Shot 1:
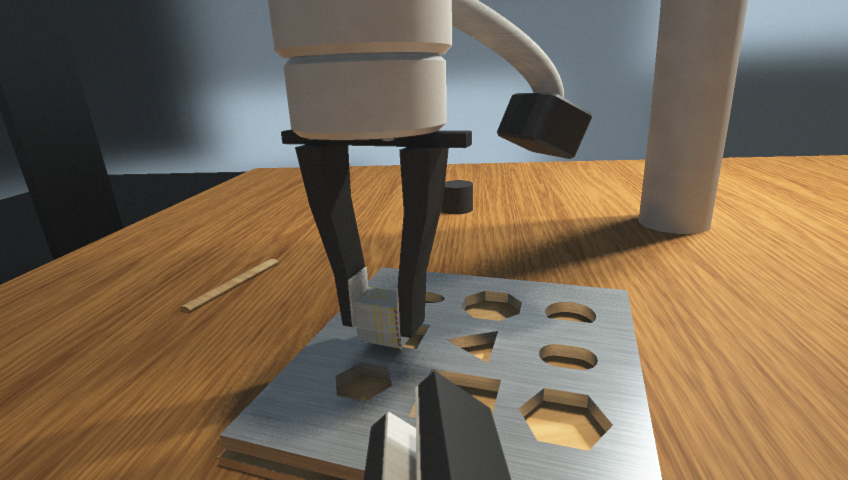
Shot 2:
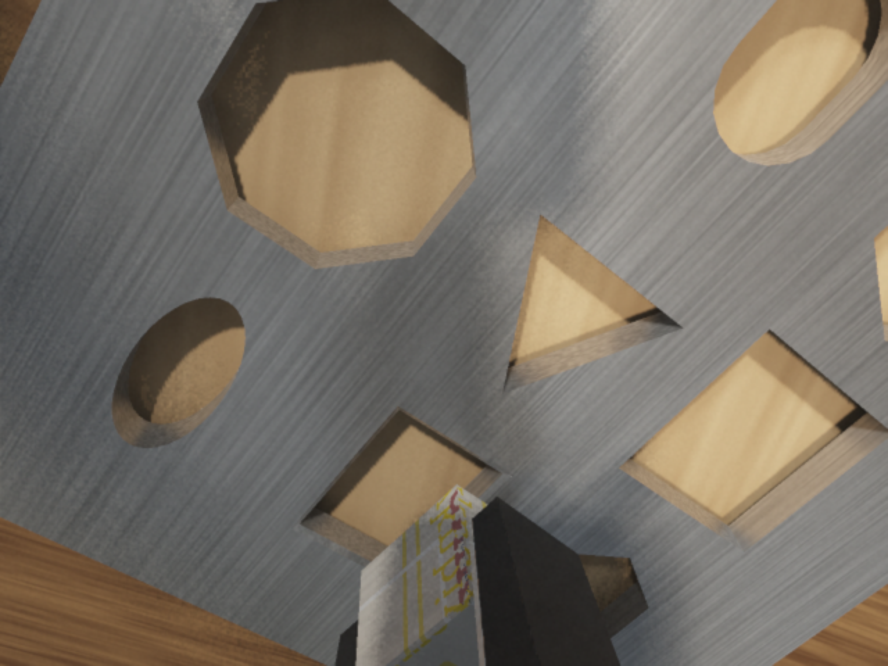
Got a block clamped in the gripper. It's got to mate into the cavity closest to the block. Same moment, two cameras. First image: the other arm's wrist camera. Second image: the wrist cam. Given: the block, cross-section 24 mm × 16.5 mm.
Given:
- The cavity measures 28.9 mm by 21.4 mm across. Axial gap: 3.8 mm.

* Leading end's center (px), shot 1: (386,336)
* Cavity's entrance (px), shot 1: (396,332)
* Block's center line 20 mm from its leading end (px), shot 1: (383,301)
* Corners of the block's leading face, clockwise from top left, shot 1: (373,324), (413,331), (401,348), (359,341)
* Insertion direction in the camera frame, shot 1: [0.05, 0.94, 0.35]
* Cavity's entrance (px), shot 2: (399,502)
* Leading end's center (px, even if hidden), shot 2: (444,549)
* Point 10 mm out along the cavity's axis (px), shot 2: (398,546)
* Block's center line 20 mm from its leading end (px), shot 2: (454,655)
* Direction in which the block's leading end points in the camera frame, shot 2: [-0.06, -0.47, 0.88]
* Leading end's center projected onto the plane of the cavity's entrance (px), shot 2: (443,533)
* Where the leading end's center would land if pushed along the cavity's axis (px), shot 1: (387,342)
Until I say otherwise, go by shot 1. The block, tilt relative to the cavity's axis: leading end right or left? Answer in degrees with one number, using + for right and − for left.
1
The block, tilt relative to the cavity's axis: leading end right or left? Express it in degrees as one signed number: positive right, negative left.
1
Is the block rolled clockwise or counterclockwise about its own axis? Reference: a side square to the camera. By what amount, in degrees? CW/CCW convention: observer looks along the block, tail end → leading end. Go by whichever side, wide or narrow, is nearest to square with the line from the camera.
Clockwise, 29 deg
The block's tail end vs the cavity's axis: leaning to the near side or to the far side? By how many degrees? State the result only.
Near side, 1 deg
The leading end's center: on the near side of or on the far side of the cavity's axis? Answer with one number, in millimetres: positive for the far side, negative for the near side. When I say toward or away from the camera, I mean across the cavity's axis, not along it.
-8.9
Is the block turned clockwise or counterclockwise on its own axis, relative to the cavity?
Clockwise
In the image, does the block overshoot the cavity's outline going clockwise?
Yes.
